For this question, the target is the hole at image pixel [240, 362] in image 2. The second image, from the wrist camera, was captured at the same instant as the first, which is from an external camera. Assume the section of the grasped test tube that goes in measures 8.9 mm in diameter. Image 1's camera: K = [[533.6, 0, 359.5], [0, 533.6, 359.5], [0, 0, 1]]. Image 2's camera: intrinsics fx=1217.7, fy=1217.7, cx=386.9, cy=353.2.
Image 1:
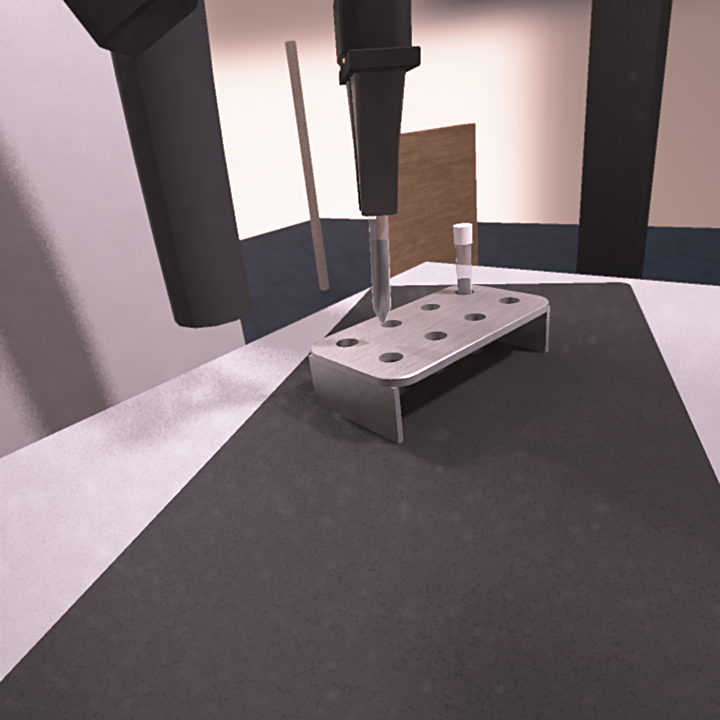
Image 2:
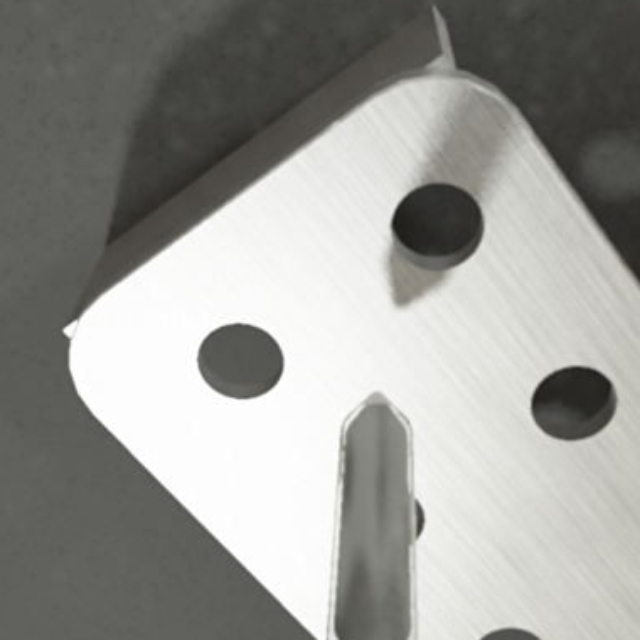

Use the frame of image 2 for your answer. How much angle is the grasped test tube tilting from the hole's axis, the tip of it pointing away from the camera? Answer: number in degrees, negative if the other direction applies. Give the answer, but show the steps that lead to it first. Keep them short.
If it were straight, the grasped test tube would be seen about 30° from end-on
It's seen about 33° from end-on
Its tail end leans 33 - 30 = 3° farther from the camera, so its tip points closer to the camera
So: -3
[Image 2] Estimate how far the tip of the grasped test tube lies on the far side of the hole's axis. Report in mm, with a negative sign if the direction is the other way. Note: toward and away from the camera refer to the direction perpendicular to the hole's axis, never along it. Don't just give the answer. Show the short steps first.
Image 2: tip at (377, 398), hole at (240, 362)
Image 1: tip at (382, 323), hole at (390, 357)
Let g be the gap along the axis, d the offset away from image 2's camera, and s the offset to the right in image 2
s ≈ 18.0 mm
In image 2 it looks 1.2 mm out along the axis: 0.48 g + 0.87 d - 0.1 s = 1.2
In image 1 it looks 17.2 mm out along the axis: 0.91 g + 0.41 s = 17.2
Solving: g = 10.8 mm, d = -2.5 mm
So: -2.5
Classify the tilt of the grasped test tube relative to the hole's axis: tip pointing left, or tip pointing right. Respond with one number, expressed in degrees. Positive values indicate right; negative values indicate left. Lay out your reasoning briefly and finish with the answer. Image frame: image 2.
Tip at (377, 398)
30 mm back along its center line: (373, 553)
If it were straight, that would be at (378, 542)
The difference has a component of 3.0 px left
At about 9.6 px/mm, that's 3.0 / 9.6 = 0.3 mm
Its tail end leans asin(0.3 / 30) = 1° that way, so its tip points right
So: 1
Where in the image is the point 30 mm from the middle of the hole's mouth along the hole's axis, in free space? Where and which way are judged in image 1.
(385, 297)
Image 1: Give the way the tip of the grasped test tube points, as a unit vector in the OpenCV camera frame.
[0.06, 0.91, 0.42]
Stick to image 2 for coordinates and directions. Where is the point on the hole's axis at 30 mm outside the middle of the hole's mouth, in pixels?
(215, 489)
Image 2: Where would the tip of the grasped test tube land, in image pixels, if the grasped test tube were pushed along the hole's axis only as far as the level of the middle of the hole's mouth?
(376, 357)
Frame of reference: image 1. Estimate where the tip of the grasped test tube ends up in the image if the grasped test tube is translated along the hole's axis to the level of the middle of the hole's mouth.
(384, 343)
